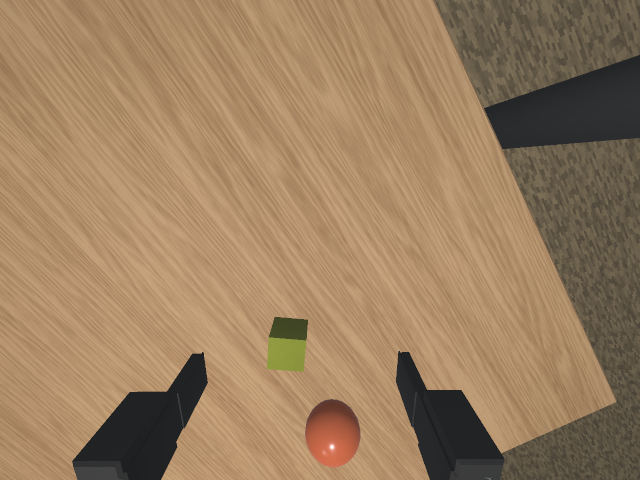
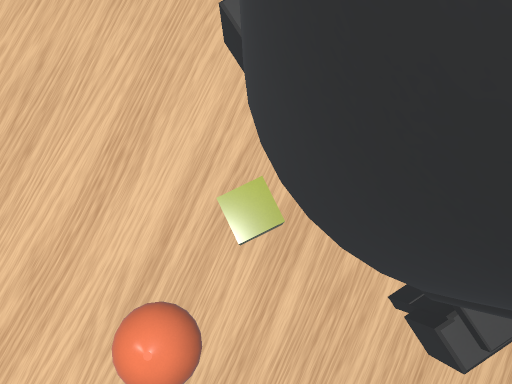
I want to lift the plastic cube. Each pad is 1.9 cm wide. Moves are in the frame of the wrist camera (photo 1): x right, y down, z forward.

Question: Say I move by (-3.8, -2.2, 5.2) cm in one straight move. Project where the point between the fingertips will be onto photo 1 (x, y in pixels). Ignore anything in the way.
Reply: (252, 301)

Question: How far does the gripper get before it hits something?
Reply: All the way

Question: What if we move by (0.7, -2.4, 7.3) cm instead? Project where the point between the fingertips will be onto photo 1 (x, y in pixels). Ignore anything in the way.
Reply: (316, 293)

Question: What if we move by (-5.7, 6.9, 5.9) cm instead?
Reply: (229, 423)

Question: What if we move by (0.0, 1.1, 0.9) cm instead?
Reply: (302, 378)
